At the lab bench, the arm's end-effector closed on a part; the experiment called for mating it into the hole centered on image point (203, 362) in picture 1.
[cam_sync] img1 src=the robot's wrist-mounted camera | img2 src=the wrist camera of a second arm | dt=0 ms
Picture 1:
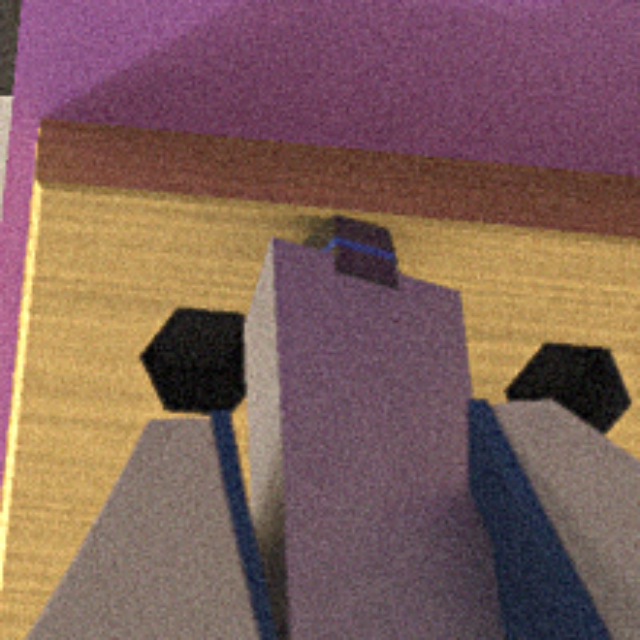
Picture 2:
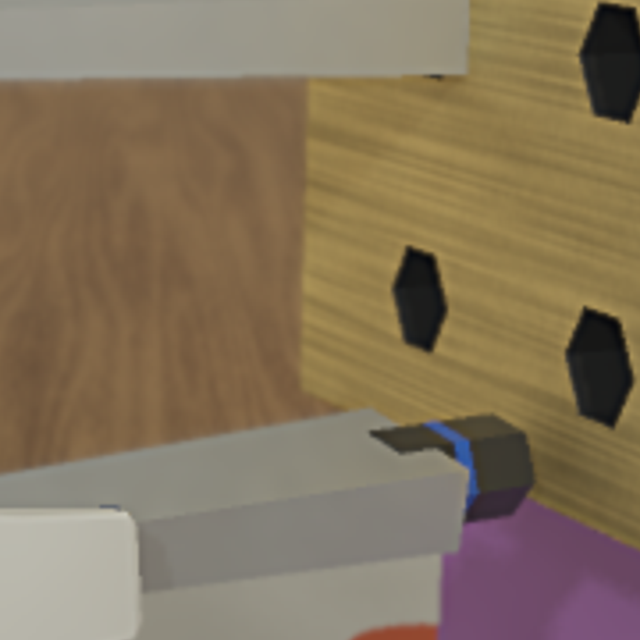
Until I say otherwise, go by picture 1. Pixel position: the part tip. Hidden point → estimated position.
(348, 264)
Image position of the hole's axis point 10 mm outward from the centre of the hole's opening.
(214, 426)
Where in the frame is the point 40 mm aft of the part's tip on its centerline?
(370, 558)
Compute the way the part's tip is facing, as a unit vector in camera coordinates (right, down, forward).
[0.13, -0.21, 0.97]
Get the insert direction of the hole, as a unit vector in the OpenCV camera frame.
[0.01, -0.23, 0.97]
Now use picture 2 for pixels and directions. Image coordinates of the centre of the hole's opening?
(598, 367)
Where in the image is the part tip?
(505, 464)
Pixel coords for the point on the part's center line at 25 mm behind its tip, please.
(212, 509)
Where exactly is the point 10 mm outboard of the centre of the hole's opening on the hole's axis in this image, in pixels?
(474, 379)
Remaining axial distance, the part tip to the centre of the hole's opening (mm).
2.0 mm
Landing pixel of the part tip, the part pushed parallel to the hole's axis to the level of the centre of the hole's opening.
(528, 461)
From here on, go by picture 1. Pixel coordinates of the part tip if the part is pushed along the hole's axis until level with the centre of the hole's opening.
(343, 253)
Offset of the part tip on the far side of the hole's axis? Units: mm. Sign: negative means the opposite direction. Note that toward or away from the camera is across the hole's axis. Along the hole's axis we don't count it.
-4.9
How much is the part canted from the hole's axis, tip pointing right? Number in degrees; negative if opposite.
6
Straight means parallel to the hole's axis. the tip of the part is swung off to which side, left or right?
right
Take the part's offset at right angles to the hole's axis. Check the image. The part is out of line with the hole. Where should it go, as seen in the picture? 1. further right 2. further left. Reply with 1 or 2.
2
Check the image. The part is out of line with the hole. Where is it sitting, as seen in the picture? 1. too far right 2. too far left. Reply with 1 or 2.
1
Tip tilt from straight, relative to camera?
3° away from the camera.
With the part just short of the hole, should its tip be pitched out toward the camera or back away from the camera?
Out toward the camera
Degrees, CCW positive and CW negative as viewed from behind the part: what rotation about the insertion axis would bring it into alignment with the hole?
9°
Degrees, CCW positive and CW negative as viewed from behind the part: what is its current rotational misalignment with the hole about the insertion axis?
-9°
